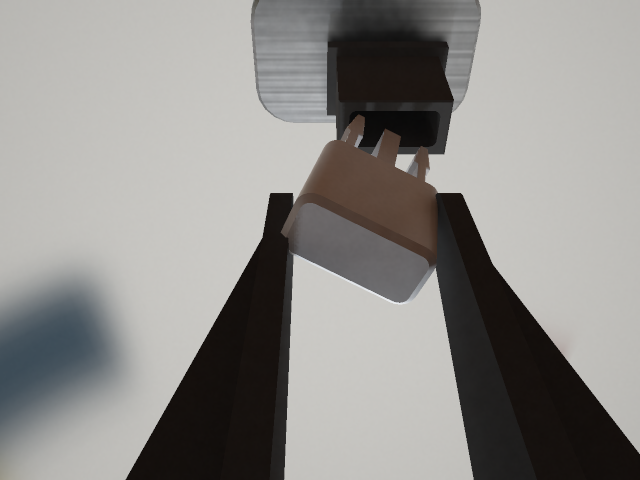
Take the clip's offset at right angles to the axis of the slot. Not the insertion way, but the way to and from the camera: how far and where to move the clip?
2.2 mm closer to the camera

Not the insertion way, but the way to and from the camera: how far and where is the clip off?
2.2 mm too far from the camera

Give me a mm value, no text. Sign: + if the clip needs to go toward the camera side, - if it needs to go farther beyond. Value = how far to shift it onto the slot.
2.2

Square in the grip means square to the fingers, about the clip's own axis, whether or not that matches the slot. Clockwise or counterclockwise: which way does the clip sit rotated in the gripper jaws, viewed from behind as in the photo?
Clockwise

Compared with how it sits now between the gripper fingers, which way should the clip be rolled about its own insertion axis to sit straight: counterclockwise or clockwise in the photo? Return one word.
counterclockwise

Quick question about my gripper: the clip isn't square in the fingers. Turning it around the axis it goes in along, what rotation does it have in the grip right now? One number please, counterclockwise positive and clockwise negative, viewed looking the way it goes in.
-24°

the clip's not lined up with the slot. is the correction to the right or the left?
to the right

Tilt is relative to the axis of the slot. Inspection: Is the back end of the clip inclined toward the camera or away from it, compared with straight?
The back end is inclined 15° toward the camera.

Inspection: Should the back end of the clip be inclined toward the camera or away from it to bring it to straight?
The back end should be inclined 15° away from the camera.

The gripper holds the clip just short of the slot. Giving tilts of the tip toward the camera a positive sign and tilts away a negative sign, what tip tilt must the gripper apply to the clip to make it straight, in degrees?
+15°

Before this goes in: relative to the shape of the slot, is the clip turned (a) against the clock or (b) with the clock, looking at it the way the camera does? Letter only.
b

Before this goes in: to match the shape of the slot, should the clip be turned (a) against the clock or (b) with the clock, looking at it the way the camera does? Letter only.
a

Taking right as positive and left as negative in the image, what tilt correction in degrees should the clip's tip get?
-8°

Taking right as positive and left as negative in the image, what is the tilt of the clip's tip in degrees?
8°
